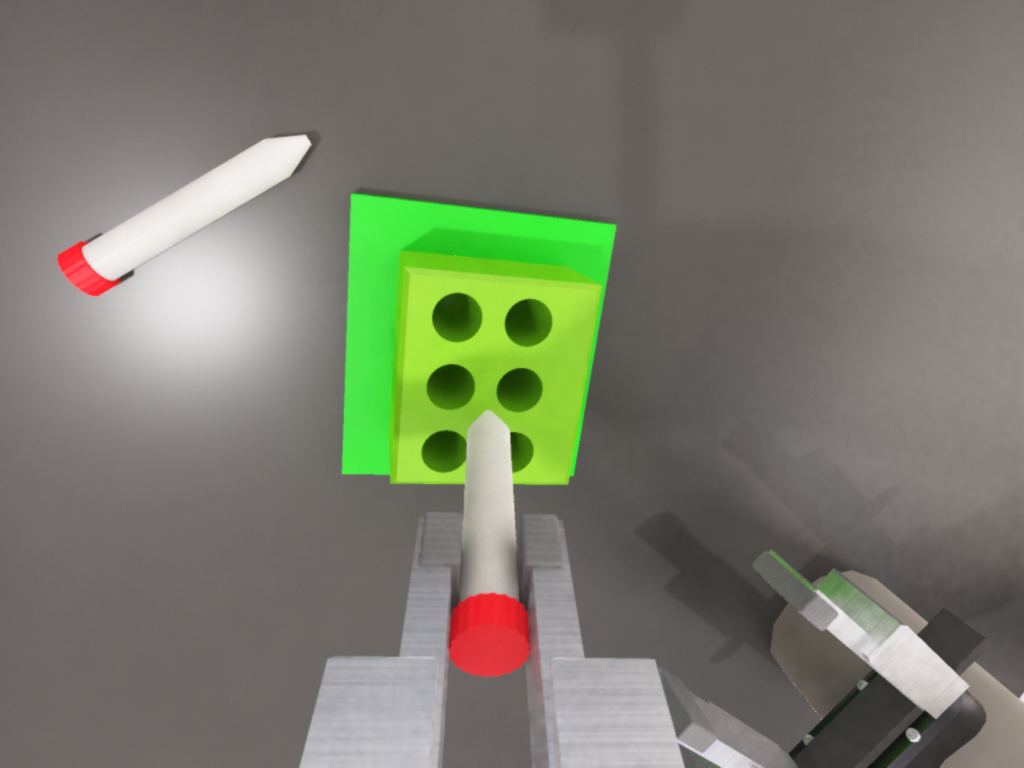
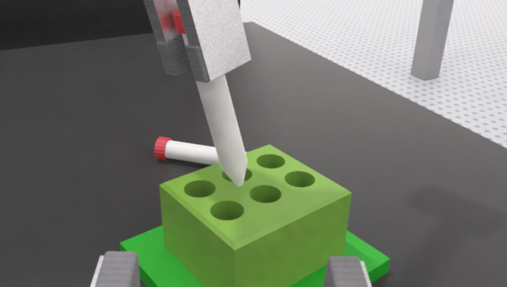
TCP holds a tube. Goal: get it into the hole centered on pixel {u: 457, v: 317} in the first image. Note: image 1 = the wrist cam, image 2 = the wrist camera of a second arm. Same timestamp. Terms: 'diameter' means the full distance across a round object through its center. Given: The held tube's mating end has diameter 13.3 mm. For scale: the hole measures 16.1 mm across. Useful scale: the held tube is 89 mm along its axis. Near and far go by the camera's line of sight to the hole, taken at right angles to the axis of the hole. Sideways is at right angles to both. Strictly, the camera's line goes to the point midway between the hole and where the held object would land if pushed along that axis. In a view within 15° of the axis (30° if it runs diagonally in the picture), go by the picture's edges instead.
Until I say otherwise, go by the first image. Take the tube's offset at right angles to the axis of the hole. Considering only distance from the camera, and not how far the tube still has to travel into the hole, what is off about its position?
It is too far from the camera
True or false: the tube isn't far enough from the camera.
False
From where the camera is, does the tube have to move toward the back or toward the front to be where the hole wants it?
front
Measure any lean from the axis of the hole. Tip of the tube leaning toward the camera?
Yes
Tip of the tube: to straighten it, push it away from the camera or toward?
Away
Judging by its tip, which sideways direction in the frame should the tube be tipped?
Left
